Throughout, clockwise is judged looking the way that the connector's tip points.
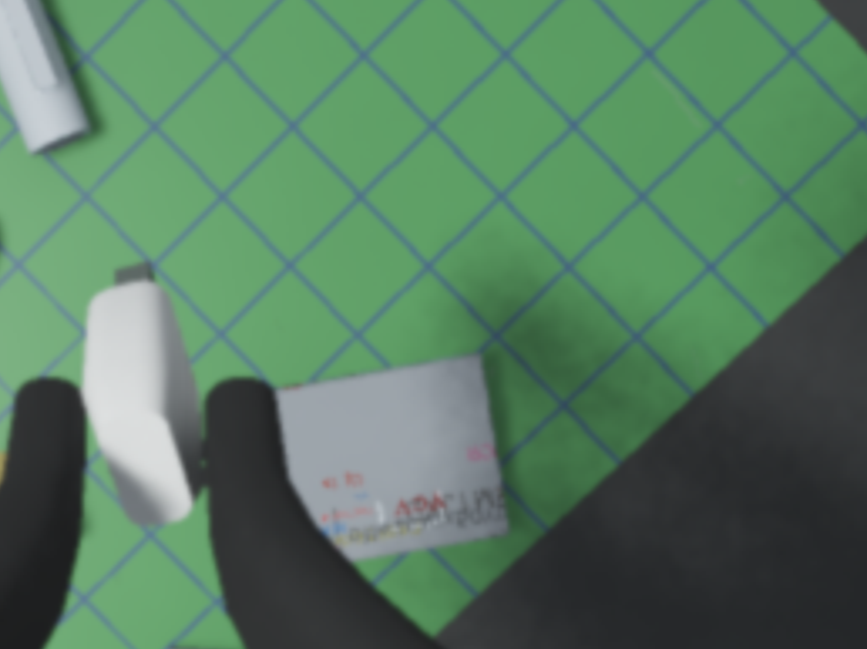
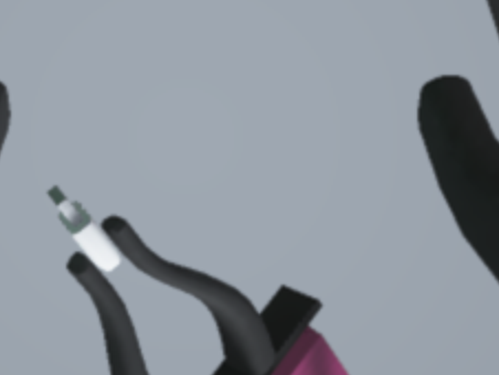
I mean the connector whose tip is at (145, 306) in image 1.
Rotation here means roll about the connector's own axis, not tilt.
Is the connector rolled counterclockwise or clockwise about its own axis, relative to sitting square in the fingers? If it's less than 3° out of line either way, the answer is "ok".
Counterclockwise
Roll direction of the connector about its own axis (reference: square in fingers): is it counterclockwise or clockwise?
Counterclockwise
